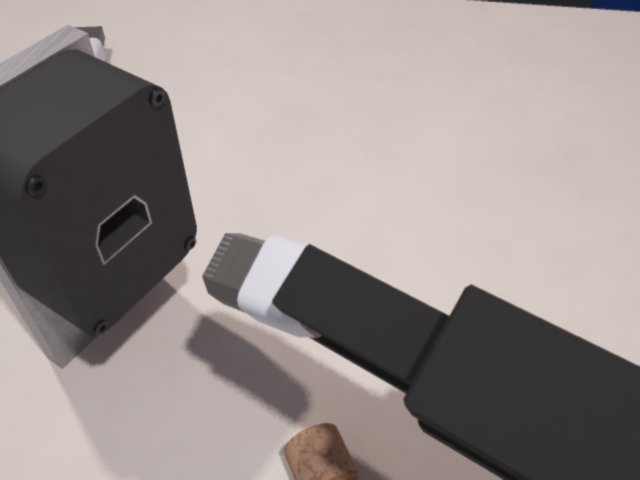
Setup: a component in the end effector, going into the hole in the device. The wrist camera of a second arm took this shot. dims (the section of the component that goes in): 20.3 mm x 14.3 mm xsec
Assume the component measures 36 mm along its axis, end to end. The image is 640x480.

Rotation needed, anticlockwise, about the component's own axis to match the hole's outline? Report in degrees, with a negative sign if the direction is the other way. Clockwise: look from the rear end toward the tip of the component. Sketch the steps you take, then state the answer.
Across its tip, its midline runs from [209, 295] to [241, 235]
Matched to the hole, that would run from [203, 287] to [247, 243]
So it's rolled about 23° anticlockwise
Answer: -23
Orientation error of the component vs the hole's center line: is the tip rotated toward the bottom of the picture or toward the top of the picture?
down
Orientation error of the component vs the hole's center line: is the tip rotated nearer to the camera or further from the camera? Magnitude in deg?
further, 13°
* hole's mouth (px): [122, 227]
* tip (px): [226, 264]
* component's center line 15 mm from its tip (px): [264, 277]
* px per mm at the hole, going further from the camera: 2.0
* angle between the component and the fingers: 15°
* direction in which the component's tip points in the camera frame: [-0.81, -0.23, 0.55]
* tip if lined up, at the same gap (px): [218, 282]
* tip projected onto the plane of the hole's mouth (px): [129, 210]
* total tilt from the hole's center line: 15°
